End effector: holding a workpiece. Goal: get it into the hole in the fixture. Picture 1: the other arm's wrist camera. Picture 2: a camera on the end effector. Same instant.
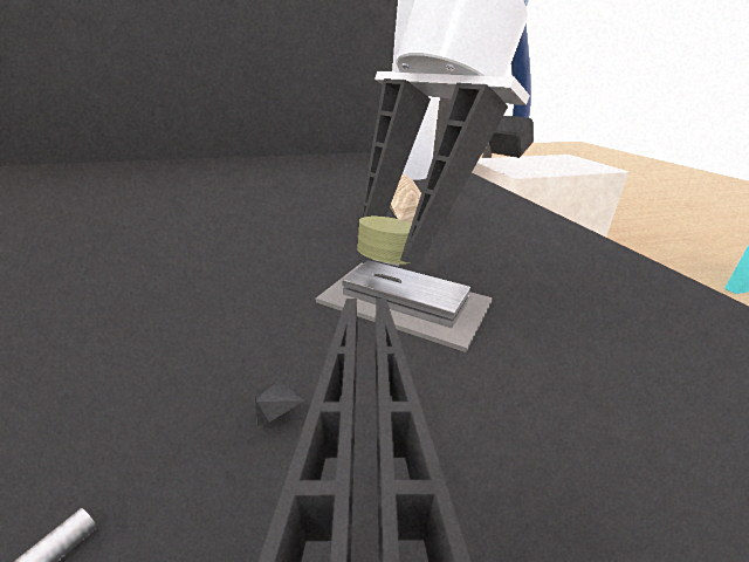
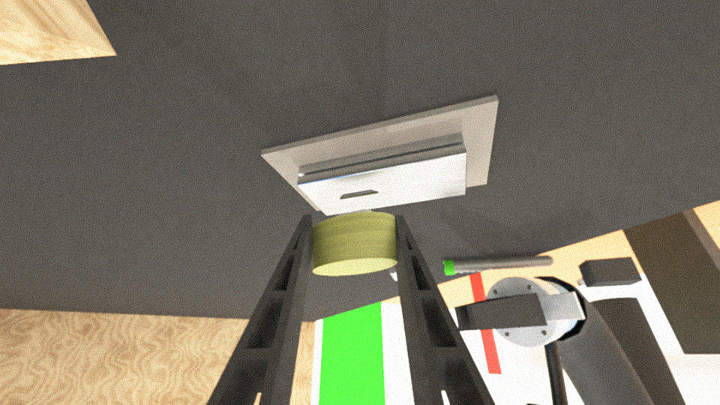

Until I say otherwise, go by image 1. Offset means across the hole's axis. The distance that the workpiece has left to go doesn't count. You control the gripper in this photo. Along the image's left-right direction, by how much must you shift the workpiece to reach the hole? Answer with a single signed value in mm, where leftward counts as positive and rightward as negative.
-2 mm

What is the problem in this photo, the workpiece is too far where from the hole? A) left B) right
A

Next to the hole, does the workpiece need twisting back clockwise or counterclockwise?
clockwise

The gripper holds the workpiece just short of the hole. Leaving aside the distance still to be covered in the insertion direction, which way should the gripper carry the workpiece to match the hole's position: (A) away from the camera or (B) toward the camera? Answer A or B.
B

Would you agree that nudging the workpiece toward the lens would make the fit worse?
No

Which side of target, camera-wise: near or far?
Far.
